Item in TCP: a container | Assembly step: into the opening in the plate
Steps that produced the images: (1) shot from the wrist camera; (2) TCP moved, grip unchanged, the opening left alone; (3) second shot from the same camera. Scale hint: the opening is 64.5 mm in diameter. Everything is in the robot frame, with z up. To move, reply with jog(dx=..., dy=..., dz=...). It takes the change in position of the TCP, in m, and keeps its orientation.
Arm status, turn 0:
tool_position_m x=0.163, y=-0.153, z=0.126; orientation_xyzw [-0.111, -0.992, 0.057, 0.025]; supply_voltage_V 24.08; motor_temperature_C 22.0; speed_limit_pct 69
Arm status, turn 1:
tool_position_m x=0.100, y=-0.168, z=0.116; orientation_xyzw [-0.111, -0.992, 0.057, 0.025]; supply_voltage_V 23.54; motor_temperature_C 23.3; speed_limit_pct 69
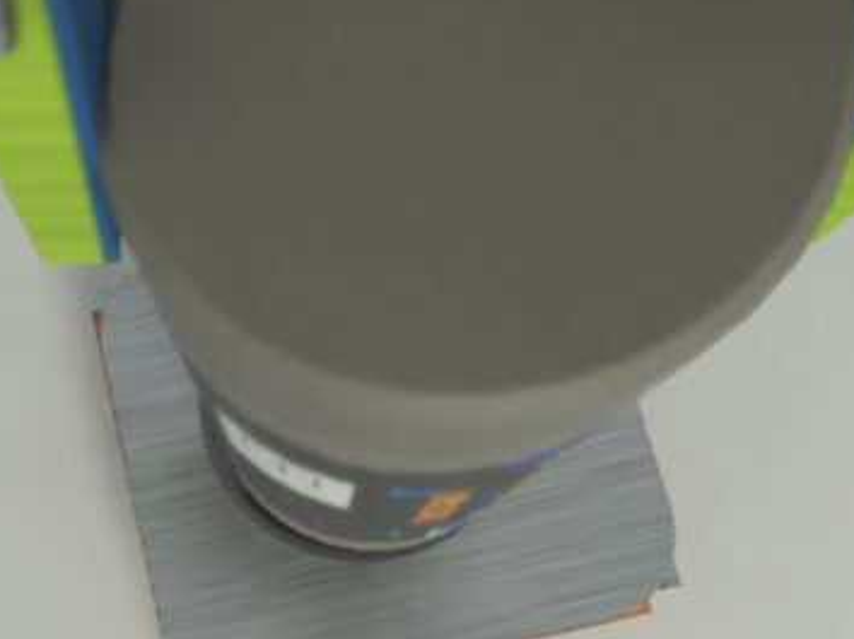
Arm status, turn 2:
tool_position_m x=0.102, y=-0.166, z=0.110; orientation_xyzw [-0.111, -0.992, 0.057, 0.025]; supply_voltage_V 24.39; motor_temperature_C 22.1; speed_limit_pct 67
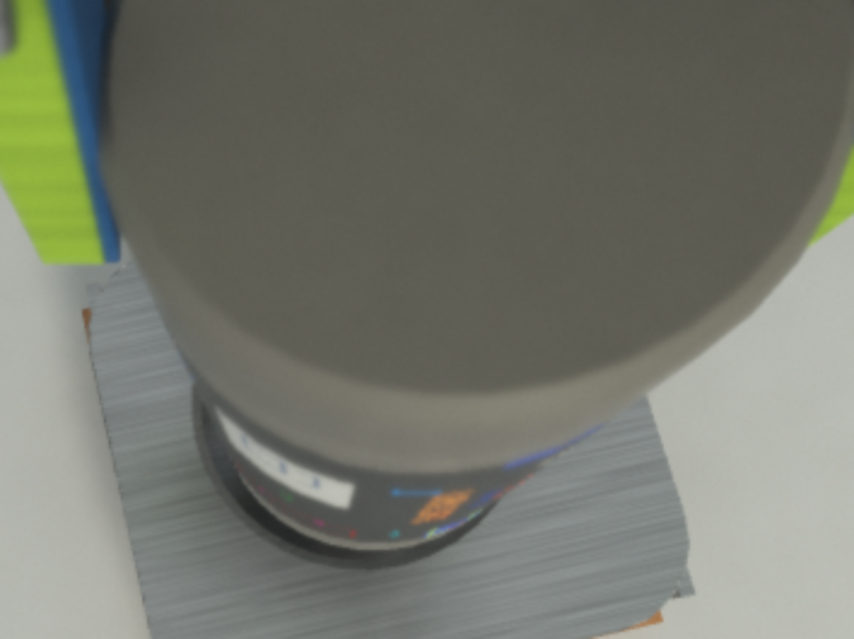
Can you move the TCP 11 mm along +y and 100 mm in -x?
jog(dx=-0.100, dy=0.011, dz=0.000)
